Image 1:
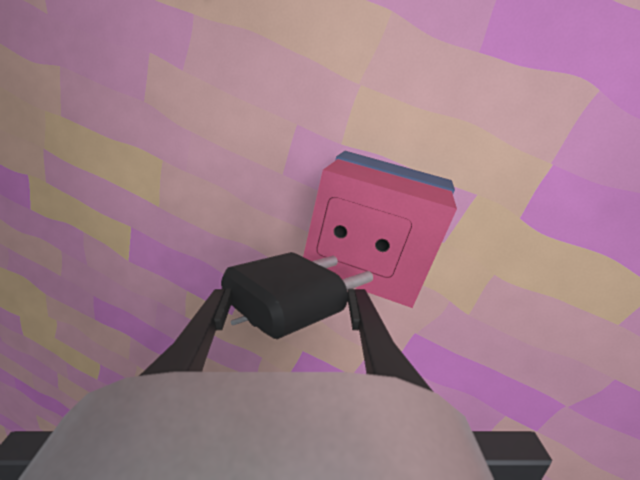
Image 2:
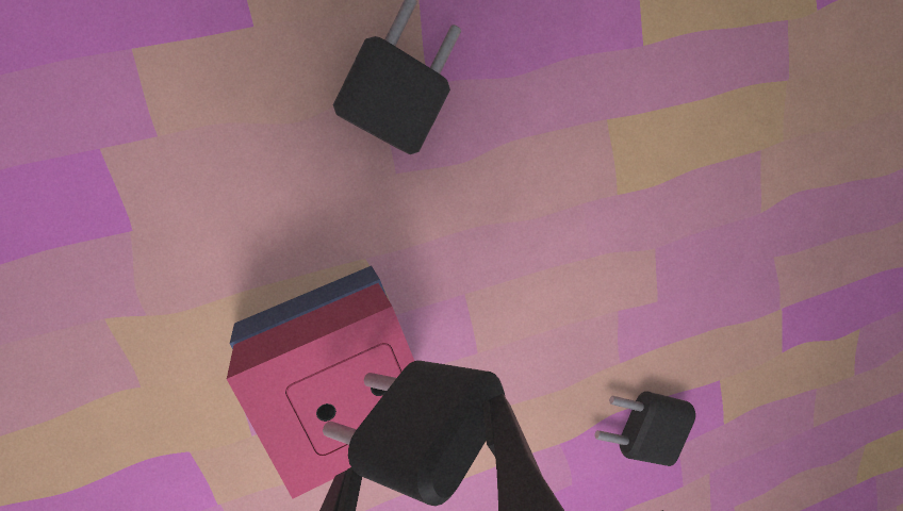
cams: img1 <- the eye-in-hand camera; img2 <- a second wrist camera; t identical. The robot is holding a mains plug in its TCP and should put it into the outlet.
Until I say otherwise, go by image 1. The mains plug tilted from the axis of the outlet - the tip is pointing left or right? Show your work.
Tip at (351, 267)
30 mm back along its center line: (293, 286)
If it were straight, that would be at (333, 308)
The difference has a component of 46.9 px left
At about 2.96 px/mm, that's 46.9 / 2.96 = 15.8 mm
Its back end leans asin(15.8 / 30) = 32° that way, so its tip points right
Answer: right
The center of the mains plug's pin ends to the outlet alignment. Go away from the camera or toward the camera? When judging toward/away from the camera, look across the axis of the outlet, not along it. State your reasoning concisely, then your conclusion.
Image 1: tip at (351, 267), outlet at (361, 238)
Image 2: tip at (349, 403), outlet at (353, 399)
Let g be the gap along the axis, d the offset away from image 1's camera, and s the offset to the right in image 1
s ≈ 1.0 mm
In image 1 it looks 12.5 mm out along the axis: 0.4 g + 0.91 d - 0.01 s = 12.5
In image 2 it looks 0.5 mm out along the axis: 0.48 g - 0.87 d + 0.06 s = 0.5
Solving: g = 14.4 mm, d = 7.4 mm
Answer: toward
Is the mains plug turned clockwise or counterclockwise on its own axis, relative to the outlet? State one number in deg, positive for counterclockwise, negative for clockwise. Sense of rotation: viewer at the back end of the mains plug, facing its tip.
12
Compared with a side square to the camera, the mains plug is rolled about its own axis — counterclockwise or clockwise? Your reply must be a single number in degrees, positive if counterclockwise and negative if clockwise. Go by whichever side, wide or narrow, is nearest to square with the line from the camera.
-33
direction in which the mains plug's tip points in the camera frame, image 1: [0.75, -0.19, 0.63]
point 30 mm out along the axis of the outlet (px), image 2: (366, 451)
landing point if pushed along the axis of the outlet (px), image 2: (343, 381)
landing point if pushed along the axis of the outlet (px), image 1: (357, 253)
